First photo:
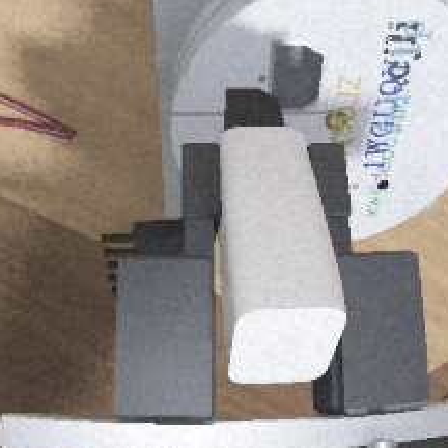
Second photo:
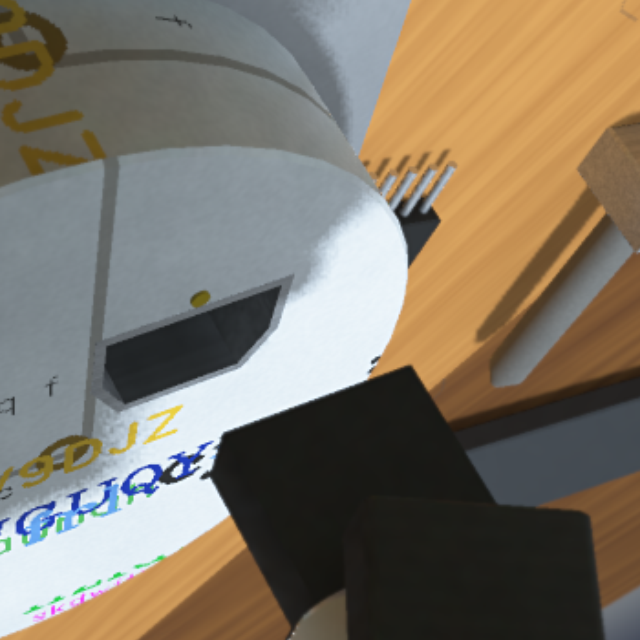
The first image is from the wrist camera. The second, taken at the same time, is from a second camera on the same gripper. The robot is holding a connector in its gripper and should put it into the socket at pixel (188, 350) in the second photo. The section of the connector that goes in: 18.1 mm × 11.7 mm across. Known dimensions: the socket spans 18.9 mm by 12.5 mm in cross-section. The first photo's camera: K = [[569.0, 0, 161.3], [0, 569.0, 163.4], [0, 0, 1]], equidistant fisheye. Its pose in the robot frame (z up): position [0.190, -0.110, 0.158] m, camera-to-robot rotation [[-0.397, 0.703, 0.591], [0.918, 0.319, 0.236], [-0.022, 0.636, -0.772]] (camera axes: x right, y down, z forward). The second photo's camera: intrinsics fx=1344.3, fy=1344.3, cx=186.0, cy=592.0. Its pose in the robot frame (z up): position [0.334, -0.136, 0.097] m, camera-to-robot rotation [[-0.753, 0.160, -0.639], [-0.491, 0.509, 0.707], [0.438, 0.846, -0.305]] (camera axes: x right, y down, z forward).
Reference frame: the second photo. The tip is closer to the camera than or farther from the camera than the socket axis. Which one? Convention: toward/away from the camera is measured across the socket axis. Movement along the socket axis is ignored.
Closer

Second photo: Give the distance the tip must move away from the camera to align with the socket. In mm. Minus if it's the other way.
13.0

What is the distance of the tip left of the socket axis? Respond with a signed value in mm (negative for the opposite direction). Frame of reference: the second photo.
-5.5

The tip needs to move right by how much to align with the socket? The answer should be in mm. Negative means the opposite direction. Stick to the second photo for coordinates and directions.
-5.5
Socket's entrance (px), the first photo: (297, 78)
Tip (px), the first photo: (249, 121)
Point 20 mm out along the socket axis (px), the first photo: (312, 124)
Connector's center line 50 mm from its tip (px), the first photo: (278, 305)
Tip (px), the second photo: (302, 432)
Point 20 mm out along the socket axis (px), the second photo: (280, 516)
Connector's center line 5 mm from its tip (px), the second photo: (329, 479)
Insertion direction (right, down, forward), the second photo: [-0.44, -0.85, 0.30]
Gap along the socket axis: 18.8 mm
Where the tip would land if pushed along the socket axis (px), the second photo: (206, 264)
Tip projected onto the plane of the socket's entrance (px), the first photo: (242, 78)
